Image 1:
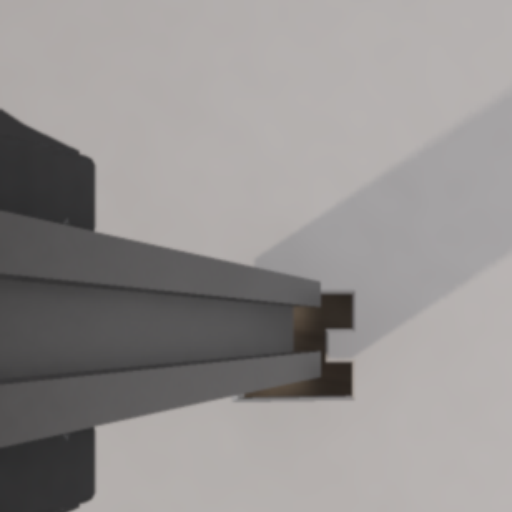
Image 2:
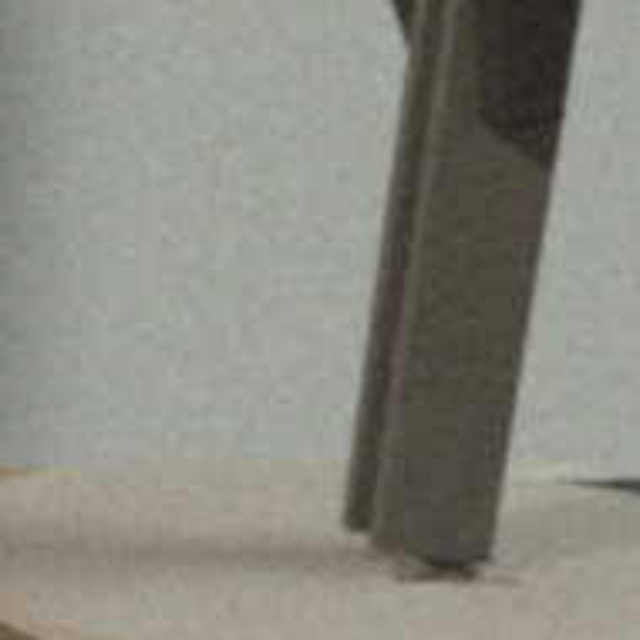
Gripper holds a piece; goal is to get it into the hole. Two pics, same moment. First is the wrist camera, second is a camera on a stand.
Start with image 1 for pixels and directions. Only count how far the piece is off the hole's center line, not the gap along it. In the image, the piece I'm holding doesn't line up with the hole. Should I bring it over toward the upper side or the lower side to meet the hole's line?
lower
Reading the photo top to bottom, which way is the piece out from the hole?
Toward the top
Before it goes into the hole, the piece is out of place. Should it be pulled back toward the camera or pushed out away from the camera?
Pulled back
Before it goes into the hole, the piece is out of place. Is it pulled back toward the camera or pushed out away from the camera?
Pushed out
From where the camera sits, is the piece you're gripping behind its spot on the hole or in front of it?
Behind
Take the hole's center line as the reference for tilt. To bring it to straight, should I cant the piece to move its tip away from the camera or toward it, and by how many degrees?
Tip toward the camera, 2°
